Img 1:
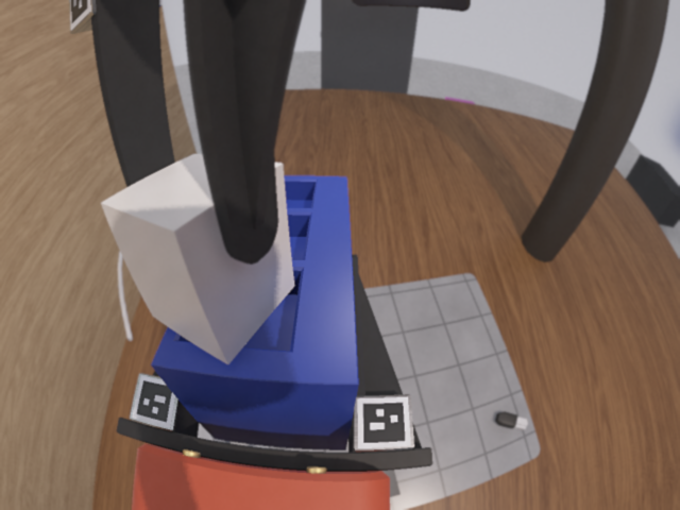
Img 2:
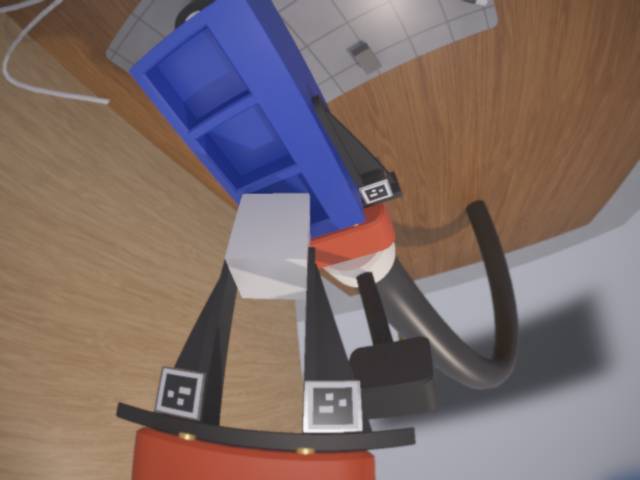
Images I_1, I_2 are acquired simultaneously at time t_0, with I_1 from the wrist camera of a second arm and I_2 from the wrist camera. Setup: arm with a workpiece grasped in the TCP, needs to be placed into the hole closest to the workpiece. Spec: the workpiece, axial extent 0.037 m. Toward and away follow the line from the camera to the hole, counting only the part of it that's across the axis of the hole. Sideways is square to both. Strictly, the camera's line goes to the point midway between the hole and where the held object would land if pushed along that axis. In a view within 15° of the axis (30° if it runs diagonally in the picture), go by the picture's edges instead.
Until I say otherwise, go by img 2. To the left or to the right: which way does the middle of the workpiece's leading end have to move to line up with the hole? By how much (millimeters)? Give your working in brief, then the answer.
Leading end at (278, 217), hole at (286, 209)
Gap along the axis ≈ 1.4 mm
Pushed straight in, it lands at (278, 215)
Its miss has a component of 7.3 px to the left
Scale that way ≈ 2.0 px/mm
Offset = 7.3 / 2.0 = 3.6 mm
Answer: right, 3.6 mm
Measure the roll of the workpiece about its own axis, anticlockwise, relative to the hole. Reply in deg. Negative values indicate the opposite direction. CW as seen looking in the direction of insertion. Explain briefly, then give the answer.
Across its leading end, its midline runs from (248, 217) to (309, 217)
Matched to the hole, that would run from (253, 226) to (306, 207)
So it's rolled about 25° clockwise
Answer: -25
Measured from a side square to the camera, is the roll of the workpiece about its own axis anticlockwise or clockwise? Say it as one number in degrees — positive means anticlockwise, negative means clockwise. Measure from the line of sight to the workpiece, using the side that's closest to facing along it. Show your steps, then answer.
Across its leading end, its midline runs from (248, 217) to (309, 217)
Square to the camera, that would run from (247, 213) to (309, 222)
So it's rolled about 12° anticlockwise
Answer: 12
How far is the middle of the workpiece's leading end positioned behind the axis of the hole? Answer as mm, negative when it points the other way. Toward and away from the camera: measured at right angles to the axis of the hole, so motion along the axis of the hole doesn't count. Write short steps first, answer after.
Img 2: leading end at (278, 217), hole at (286, 209)
Img 1: leading end at (221, 301), hole at (242, 301)
Let g be the gap along the axis, d the offset away from img 2's camera, and s the offset to the right in img 2
s ≈ -3.7 mm
In img 2 it looks 4.6 mm out along the axis: 0.68 g + 0.73 d + 0.01 s = 4.6
In img 1 it looks 1.4 mm out along the axis: 0.72 g - 0.36 d - 0.59 s = 1.4
Solving: g = 1.4 mm, d = 5.0 mm
Answer: 5.0
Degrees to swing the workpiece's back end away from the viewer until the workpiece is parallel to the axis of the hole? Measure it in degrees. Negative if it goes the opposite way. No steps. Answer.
-1
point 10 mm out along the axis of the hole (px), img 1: (236, 275)
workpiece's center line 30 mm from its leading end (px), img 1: (193, 209)
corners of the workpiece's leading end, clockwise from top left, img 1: (152, 316), (218, 257), (294, 285), (228, 364)
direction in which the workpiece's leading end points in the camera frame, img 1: [-0.01, 0.80, 0.60]
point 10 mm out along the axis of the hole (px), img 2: (285, 223)
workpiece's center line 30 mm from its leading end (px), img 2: (271, 266)
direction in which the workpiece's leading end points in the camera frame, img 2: [0.00, -0.76, 0.65]
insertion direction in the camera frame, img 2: [-0.02, -0.76, 0.65]
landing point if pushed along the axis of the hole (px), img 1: (222, 305)
